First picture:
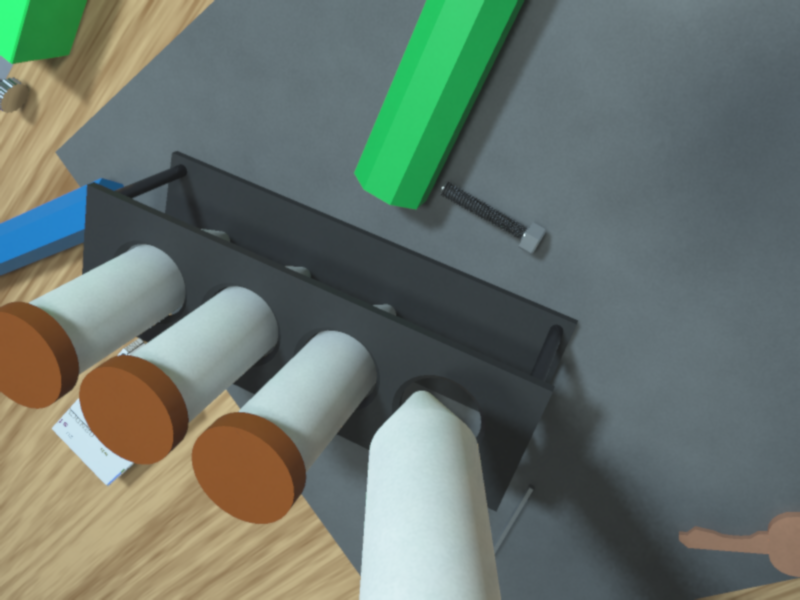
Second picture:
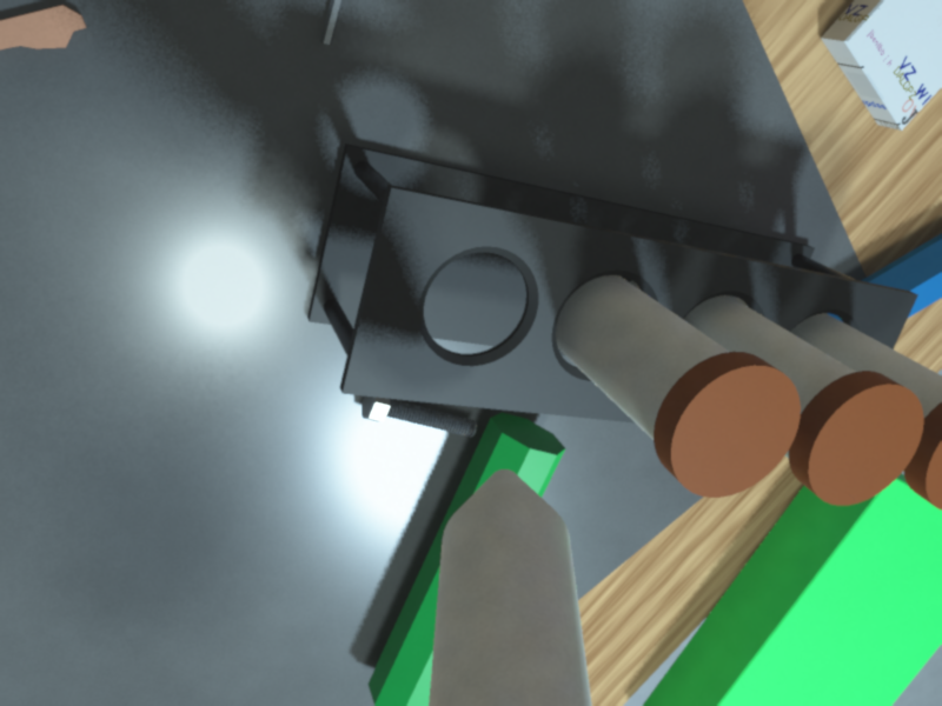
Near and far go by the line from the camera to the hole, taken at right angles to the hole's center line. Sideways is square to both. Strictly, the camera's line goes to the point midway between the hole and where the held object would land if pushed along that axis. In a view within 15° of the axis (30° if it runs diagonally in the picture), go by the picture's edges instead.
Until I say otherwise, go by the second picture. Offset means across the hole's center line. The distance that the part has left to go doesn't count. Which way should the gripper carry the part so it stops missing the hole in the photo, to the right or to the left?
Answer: It should carry it to the right.

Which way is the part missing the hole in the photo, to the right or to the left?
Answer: It's missing it to the left.

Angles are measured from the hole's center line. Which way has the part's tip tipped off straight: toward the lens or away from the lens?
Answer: Away from the lens, by 12°.

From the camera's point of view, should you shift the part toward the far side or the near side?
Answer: The near side

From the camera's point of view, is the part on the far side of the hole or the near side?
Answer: The far side

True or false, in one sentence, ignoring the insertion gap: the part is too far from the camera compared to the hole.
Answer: True, it is too far from the camera.

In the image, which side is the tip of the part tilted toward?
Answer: Right

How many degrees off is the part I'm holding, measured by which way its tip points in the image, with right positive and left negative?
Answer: 17°

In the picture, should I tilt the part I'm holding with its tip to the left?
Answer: Yes
